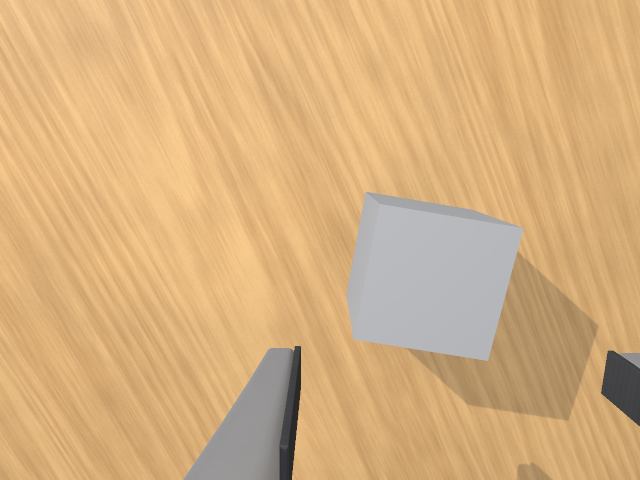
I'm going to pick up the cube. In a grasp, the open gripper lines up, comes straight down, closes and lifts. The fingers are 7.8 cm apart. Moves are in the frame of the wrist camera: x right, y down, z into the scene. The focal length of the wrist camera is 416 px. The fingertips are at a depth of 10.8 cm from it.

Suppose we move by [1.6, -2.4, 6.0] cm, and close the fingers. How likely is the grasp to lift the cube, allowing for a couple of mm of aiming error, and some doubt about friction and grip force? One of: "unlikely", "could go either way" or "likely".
likely

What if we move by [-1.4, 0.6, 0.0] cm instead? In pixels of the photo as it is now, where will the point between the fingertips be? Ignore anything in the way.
[396, 393]

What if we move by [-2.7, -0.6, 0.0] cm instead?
[347, 344]

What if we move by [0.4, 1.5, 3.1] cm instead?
[435, 385]
